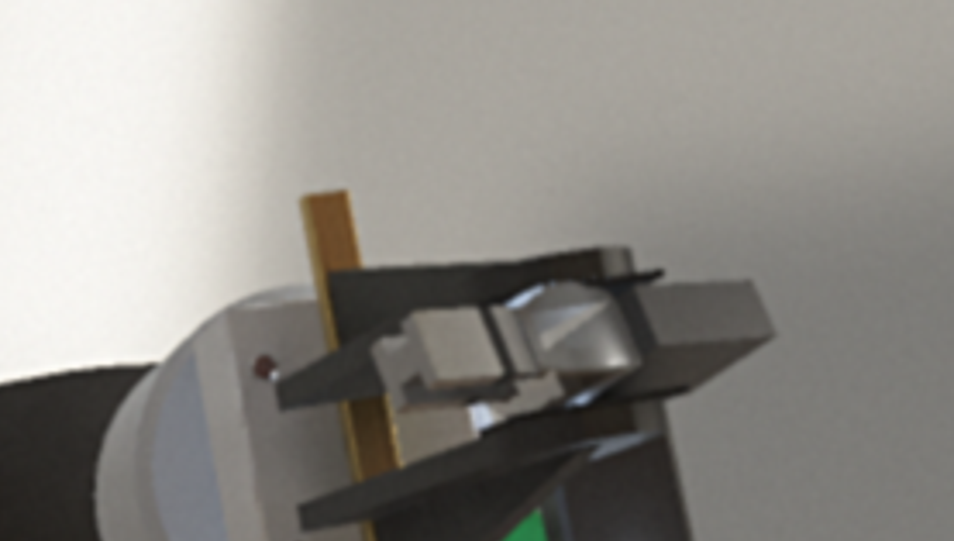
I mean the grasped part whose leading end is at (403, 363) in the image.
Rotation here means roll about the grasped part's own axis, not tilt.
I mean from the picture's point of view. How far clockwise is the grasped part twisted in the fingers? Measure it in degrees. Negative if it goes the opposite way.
-15
